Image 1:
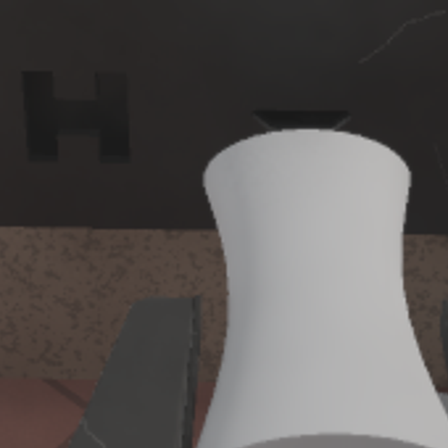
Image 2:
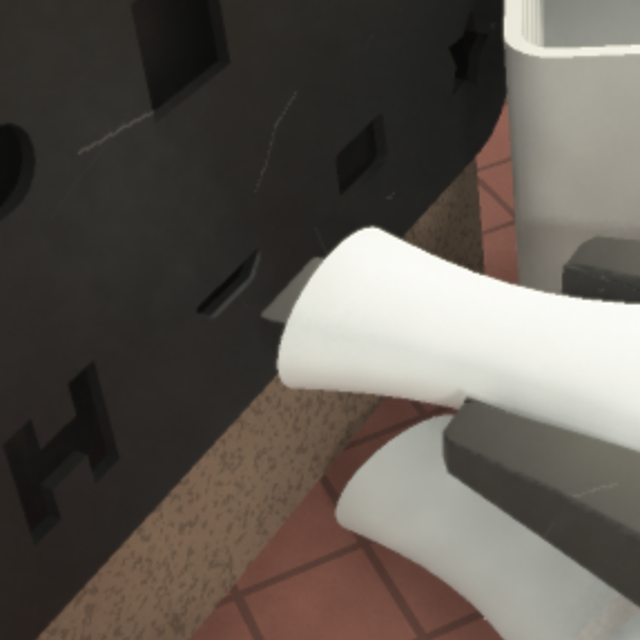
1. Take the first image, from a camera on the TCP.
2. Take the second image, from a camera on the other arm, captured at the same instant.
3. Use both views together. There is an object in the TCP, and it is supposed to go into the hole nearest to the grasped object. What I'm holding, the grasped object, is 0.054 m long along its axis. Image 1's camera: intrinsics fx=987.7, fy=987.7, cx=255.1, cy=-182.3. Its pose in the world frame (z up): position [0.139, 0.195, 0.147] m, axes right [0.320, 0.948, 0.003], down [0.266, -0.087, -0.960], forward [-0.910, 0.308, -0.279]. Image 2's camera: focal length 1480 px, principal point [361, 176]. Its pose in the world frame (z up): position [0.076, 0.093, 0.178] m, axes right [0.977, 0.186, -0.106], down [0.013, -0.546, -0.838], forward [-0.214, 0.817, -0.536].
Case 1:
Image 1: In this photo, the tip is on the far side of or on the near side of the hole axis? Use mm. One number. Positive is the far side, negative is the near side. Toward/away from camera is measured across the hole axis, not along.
-2
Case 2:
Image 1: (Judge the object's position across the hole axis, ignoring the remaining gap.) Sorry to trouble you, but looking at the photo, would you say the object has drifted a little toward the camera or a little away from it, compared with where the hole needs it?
toward
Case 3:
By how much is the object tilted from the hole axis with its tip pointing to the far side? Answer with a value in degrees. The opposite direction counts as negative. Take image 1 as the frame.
0
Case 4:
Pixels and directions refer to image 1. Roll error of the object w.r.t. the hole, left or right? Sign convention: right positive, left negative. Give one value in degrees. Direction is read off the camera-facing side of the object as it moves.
0
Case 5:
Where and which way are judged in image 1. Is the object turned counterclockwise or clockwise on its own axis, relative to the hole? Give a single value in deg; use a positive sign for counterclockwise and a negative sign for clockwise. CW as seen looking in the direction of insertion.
0
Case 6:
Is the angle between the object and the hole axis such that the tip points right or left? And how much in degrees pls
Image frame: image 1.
1° left
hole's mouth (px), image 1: [301, 121]
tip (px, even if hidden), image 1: [304, 148]
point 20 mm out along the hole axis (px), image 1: [304, 207]
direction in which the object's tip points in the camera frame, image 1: [0.00, -0.28, 0.96]
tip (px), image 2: [288, 293]
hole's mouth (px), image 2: [231, 287]
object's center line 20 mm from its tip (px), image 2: [423, 329]
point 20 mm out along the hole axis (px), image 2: [357, 324]
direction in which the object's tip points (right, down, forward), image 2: [-0.87, -0.19, 0.46]
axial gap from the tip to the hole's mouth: 9 mm
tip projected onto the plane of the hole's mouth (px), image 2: [229, 276]
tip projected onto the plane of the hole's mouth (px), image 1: [303, 111]
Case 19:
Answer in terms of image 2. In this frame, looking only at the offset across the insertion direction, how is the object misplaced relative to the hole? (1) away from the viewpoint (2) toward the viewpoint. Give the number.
2
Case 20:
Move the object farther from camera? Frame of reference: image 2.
Yes
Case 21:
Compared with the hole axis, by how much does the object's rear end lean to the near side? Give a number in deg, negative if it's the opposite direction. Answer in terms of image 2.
-1
